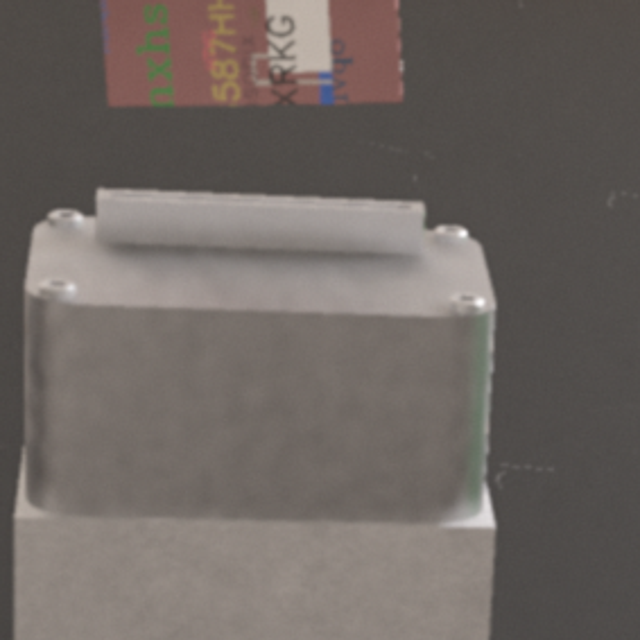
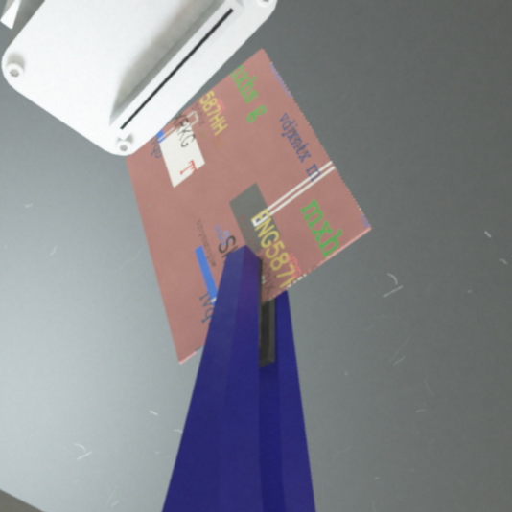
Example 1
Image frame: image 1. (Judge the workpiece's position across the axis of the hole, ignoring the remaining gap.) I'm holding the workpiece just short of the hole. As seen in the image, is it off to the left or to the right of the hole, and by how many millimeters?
To the left, 1.6 mm

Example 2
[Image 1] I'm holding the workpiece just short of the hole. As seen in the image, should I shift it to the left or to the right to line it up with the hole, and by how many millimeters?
To the right, 1.6 mm

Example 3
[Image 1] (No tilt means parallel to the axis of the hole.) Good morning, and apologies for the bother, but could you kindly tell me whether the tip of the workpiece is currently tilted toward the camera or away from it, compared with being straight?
Toward

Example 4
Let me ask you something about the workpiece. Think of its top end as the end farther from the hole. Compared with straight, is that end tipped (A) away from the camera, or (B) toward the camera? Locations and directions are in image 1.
A

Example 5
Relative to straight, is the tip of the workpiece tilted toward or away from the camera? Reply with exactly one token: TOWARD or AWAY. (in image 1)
TOWARD

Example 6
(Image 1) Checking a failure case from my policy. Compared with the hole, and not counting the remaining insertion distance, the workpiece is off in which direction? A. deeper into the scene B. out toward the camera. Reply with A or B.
A

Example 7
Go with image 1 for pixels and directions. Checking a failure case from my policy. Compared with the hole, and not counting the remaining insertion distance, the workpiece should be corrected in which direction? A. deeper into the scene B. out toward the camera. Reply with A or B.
B

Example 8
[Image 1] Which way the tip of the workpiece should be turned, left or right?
It should be turned to the left.
